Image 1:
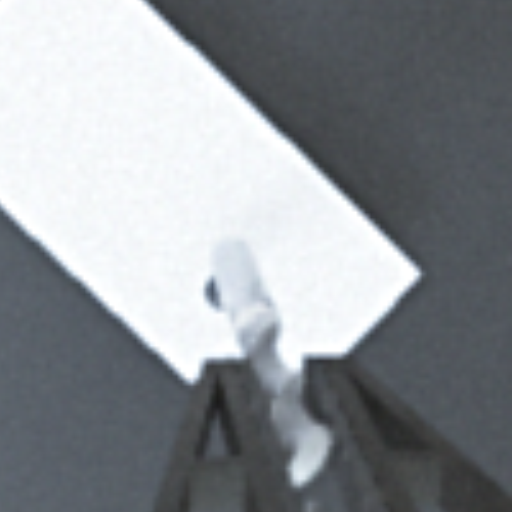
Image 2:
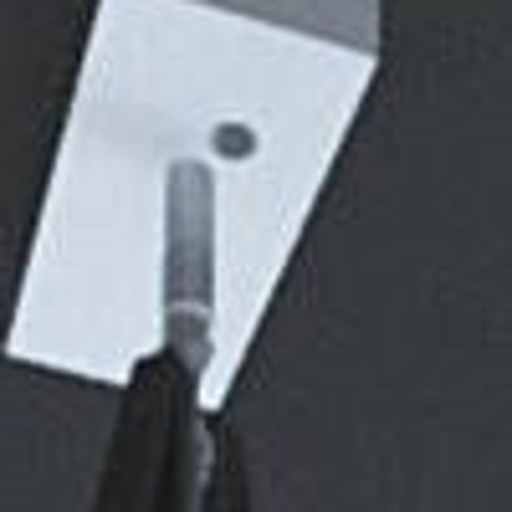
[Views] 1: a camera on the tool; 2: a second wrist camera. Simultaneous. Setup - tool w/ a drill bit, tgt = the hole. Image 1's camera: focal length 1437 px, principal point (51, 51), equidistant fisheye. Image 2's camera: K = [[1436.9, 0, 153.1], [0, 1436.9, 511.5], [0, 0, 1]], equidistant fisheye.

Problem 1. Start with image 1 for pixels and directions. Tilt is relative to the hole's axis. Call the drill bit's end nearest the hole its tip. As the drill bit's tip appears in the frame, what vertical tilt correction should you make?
Tip tilted down
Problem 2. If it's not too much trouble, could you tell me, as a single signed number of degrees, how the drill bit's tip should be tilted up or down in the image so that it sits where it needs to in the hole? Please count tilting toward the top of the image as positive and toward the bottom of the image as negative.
-7°
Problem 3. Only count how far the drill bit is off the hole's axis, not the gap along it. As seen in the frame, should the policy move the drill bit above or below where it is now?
Below
